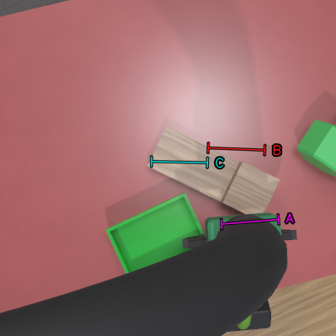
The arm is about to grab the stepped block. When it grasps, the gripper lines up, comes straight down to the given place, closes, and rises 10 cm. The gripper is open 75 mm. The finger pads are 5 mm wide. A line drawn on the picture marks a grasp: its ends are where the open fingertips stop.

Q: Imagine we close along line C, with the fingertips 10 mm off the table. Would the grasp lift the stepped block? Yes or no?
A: No
